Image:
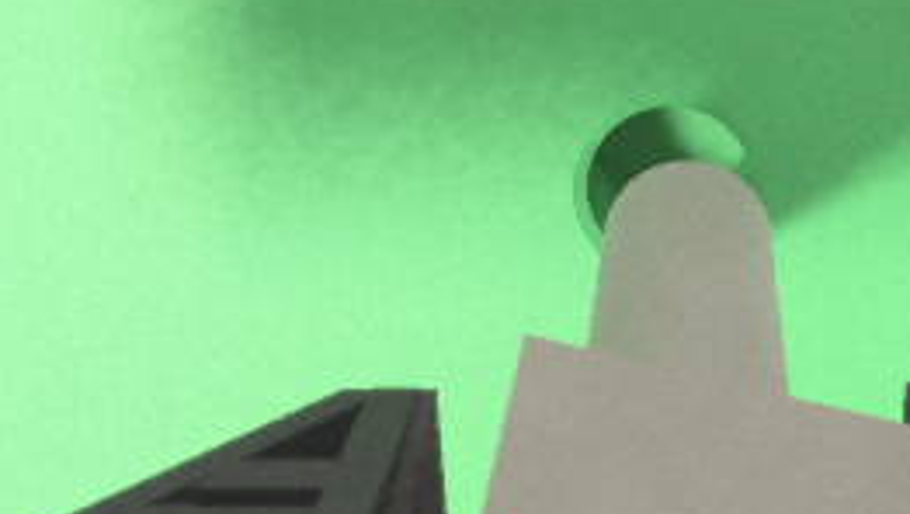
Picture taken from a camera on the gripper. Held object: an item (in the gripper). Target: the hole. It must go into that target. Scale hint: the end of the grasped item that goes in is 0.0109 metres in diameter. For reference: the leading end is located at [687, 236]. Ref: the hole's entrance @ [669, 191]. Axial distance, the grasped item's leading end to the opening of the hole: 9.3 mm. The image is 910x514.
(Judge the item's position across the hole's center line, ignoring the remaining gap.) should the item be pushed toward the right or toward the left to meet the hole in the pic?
toward the left
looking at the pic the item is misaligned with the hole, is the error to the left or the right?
to the right
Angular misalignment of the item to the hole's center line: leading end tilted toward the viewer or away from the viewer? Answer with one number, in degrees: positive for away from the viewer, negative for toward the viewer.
-2
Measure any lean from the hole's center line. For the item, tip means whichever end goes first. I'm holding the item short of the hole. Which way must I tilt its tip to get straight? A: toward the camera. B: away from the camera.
B
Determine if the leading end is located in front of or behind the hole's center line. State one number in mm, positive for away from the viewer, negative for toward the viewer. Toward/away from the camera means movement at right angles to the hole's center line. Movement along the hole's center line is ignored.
1
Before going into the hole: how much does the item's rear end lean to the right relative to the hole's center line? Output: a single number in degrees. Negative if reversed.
-1
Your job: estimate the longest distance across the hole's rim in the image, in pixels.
167 px
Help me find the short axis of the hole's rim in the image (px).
160 px
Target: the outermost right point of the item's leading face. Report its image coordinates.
[755, 234]
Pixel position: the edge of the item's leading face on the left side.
[619, 237]
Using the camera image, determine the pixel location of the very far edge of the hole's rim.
[672, 270]
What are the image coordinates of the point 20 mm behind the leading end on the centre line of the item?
[685, 352]
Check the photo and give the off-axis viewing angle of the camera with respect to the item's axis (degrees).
19 degrees
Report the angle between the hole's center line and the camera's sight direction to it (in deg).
15 degrees
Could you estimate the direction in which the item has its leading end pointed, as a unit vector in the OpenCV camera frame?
[0.01, -0.38, 0.93]
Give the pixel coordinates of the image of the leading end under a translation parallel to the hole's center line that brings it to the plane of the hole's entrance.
[686, 198]
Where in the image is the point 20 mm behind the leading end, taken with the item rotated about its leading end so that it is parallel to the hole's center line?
[692, 339]
